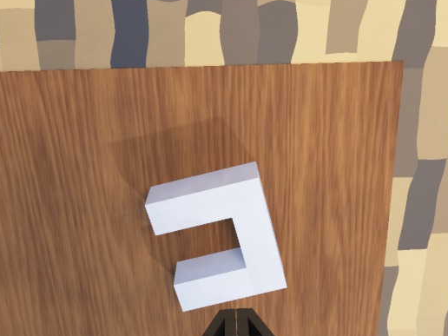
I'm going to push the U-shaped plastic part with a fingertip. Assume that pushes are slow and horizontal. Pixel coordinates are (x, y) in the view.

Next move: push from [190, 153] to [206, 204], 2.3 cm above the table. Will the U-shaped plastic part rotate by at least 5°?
No
